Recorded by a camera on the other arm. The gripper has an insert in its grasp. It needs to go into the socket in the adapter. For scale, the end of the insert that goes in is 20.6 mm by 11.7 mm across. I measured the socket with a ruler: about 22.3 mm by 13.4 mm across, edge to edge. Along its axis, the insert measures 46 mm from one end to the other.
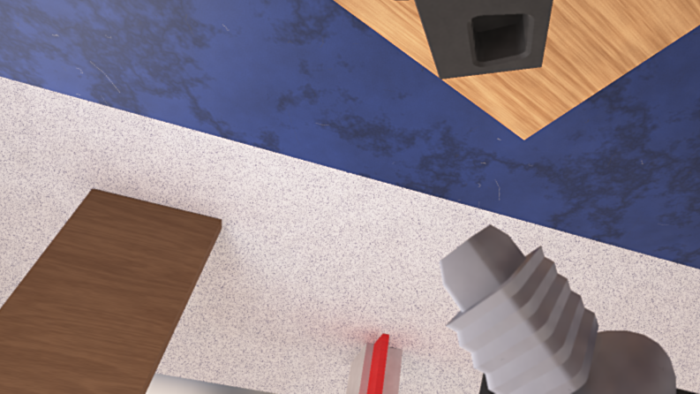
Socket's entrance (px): [500, 41]
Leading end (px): [467, 241]
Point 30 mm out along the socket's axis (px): [512, 156]
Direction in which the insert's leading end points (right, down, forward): [-0.58, -0.77, 0.25]
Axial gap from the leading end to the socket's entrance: 48.5 mm
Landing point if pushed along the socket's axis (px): [453, 46]

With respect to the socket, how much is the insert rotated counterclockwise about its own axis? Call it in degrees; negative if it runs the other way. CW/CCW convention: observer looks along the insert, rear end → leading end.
23

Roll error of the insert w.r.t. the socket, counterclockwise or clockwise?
Counterclockwise

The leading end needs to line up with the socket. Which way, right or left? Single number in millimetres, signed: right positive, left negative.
11.7

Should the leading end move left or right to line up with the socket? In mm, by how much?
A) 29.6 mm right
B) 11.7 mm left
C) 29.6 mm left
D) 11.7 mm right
D

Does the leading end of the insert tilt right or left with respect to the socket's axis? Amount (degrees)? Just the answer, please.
Left, 33°
